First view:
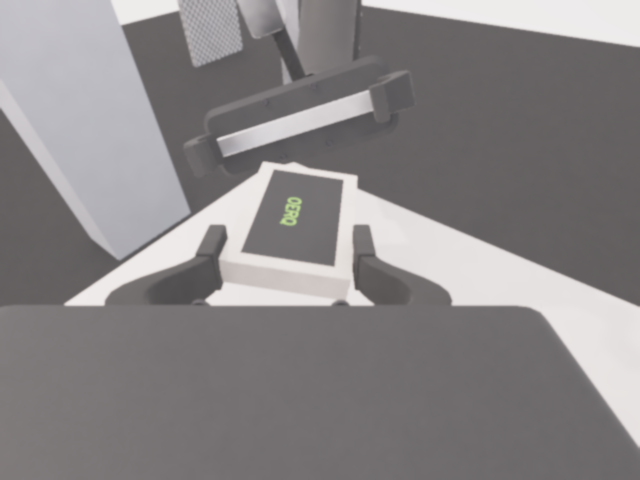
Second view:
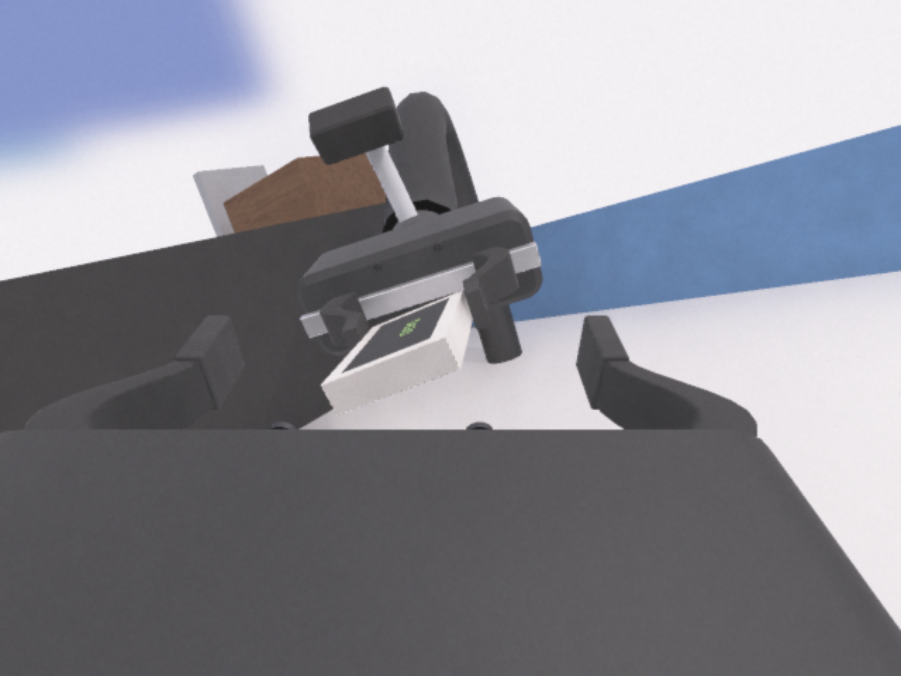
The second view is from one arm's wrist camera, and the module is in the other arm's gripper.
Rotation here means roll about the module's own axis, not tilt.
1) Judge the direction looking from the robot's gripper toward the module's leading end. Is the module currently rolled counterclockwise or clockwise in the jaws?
Clockwise
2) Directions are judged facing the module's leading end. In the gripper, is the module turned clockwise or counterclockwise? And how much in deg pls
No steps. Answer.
6° counterclockwise
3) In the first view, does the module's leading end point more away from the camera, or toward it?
Away
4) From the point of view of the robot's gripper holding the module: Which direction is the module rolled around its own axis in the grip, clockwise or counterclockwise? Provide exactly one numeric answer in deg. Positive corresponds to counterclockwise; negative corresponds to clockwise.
-6
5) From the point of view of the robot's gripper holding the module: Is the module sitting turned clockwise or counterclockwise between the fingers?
Clockwise
